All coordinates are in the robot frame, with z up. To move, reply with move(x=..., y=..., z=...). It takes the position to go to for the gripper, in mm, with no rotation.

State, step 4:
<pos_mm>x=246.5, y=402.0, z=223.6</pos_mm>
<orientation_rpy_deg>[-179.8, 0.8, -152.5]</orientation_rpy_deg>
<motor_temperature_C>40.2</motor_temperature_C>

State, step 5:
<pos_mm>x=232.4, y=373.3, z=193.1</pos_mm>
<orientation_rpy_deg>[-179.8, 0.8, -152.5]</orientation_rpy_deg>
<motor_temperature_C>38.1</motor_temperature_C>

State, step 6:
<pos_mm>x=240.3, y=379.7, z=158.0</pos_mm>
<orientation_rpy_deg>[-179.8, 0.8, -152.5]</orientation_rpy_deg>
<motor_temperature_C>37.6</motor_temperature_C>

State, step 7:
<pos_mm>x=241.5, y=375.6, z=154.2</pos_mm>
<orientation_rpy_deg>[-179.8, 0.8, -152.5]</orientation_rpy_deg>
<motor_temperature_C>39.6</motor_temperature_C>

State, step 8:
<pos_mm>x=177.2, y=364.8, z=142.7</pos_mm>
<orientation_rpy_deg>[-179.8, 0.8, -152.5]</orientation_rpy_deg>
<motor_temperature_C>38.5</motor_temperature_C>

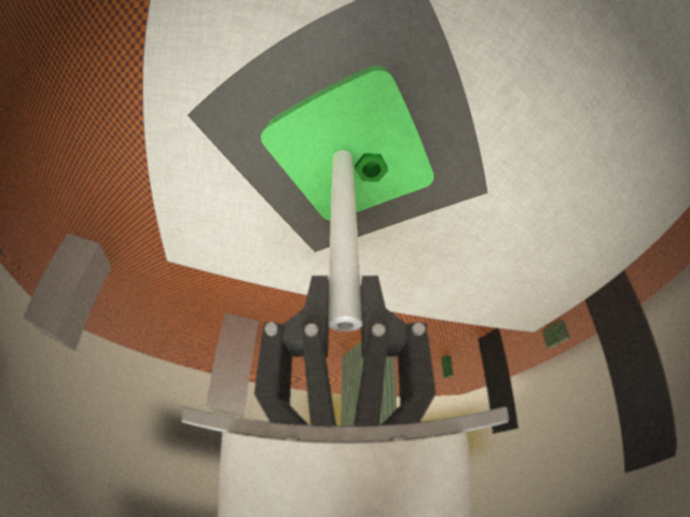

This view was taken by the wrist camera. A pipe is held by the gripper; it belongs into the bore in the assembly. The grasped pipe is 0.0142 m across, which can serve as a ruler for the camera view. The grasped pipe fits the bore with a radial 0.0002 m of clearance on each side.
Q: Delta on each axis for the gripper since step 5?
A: x=-55.2, y=-8.5, z=-50.4
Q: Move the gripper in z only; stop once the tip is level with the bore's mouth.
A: move(x=177.2, y=364.8, z=142.3)
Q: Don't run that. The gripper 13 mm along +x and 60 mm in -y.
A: move(x=190.2, y=304.8, z=142.7)
